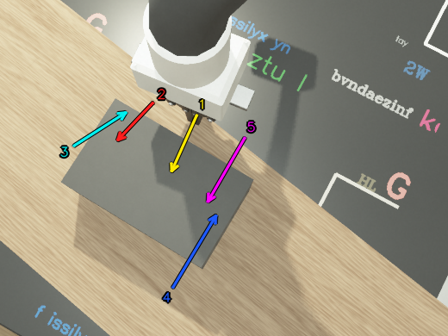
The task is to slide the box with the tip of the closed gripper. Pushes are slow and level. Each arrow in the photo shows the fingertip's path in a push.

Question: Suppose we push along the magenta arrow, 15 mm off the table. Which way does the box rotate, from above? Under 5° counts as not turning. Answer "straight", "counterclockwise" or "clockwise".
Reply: clockwise
